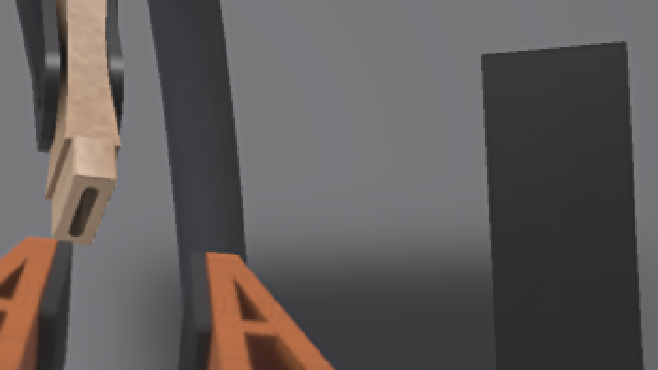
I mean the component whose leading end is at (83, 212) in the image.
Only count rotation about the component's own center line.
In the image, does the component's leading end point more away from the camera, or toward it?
Toward
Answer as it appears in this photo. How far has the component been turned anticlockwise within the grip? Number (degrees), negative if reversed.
-7
